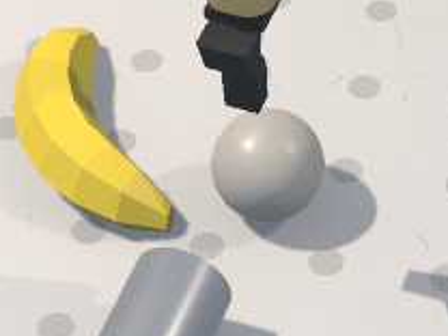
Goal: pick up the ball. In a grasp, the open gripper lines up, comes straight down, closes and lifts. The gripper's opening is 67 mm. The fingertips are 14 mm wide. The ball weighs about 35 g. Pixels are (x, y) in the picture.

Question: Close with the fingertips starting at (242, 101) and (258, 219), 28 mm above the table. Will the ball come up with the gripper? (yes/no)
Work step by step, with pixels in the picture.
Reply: Way in: clear.
The fingers overlap it by 20 mm from their tips.
Width at the pads: 46 mm
Once gripped, the pads press on it about 10° from head-on.
Weight: about 35 g
Center of mass: (267, 164), 7 mm horizontally from the middle of where it's gripped
The pads can hold that.
Answer: yes
